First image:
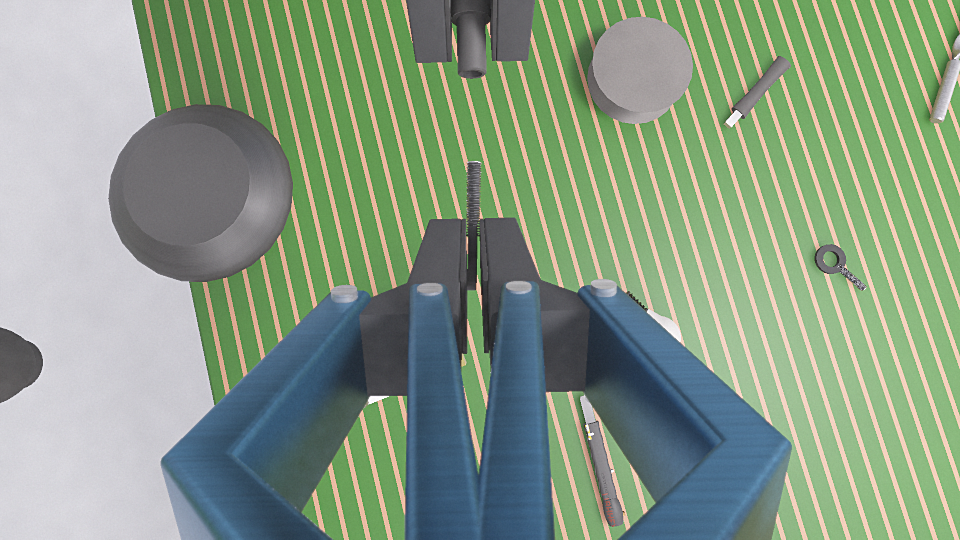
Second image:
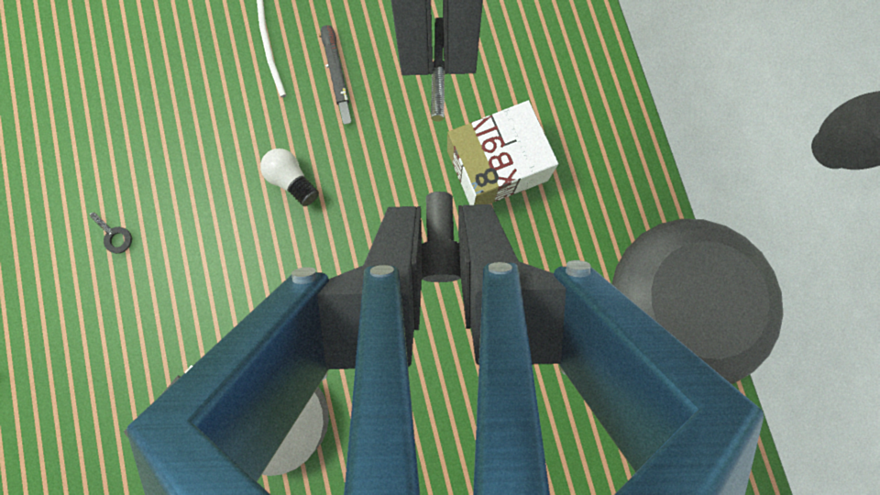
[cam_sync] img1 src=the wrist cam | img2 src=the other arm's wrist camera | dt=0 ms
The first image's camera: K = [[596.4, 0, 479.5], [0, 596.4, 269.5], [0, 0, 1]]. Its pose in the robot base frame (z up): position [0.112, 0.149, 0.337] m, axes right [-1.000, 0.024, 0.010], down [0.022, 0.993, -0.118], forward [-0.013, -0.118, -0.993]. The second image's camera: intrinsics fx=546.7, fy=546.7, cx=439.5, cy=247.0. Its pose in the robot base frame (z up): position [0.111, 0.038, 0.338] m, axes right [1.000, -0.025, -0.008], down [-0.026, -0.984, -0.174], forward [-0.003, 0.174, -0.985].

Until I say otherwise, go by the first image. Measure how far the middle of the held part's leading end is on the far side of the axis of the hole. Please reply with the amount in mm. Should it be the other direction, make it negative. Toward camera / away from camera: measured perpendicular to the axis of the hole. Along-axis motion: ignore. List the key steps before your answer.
The first image: leading end at [474, 162], hole at [472, 74]
The second image: leading end at [437, 118], hole at [439, 195]
Let g be the gap along the axis, d the offset away from the first image's camera, and s the offset to the right in the first image
s ≈ 0.0 mm
In the first image it looks 21.6 mm out along the axis: 0.94 g + 0.34 d = 21.6
In the second image it looks 22.5 mm out along the axis: 0.94 g - 0.35 d = 22.5
Solving: g = 23.5 mm, d = -1.3 mm
So: -1.3

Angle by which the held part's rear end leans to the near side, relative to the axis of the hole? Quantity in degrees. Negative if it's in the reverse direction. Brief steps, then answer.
If it were straight, the held part would be seen about 78° from end-on
It's seen about 81° from end-on
Its rear end leans 81 - 78 = 3° to the far side, so its leading end points to the near side
So: -3
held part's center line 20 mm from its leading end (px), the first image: [472, 239]
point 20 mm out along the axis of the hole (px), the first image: [473, 150]
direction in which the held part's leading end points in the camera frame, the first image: [0.02, -1.00, -0.02]
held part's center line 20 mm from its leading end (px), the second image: [438, 60]
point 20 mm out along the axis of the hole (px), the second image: [437, 131]
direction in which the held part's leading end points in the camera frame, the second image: [-0.02, 0.95, -0.31]
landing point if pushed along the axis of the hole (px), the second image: [439, 193]
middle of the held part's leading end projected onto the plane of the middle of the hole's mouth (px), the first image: [472, 72]
